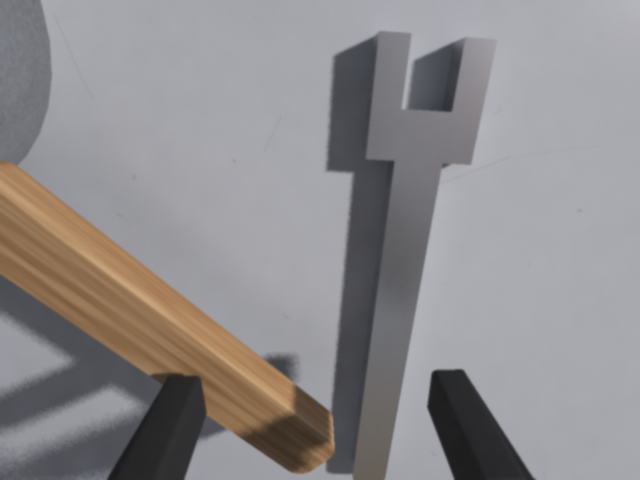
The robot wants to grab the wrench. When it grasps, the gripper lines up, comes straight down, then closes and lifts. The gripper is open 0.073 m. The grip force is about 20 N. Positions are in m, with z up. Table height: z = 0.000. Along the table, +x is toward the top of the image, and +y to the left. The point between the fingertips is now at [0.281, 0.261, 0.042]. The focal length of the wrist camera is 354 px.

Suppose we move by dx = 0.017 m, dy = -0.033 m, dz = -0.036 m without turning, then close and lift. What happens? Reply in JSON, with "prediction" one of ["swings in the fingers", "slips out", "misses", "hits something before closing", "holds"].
{"prediction": "holds"}
